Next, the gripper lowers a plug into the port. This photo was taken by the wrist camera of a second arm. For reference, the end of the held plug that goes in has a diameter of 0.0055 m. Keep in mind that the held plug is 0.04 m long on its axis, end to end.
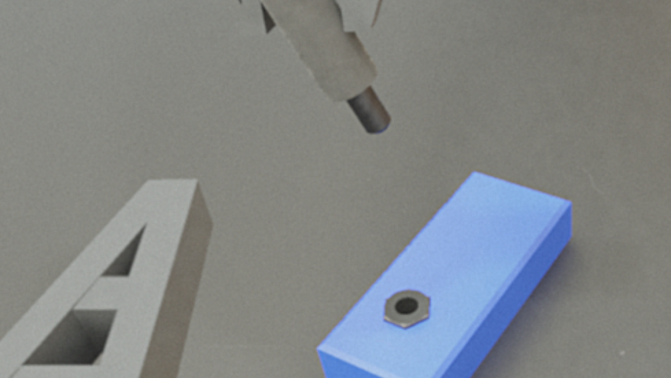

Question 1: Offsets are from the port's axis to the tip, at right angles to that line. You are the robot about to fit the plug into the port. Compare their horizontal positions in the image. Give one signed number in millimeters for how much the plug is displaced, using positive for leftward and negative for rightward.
-1.7 mm

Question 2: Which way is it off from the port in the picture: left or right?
Right

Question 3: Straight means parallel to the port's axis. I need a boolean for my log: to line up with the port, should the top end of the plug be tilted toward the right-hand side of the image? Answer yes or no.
yes

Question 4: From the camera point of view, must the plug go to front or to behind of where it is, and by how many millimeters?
To behind, 7.5 mm

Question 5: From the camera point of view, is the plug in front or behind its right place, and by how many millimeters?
In front, 7.5 mm

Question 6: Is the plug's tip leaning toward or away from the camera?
It's leaning toward the camera.
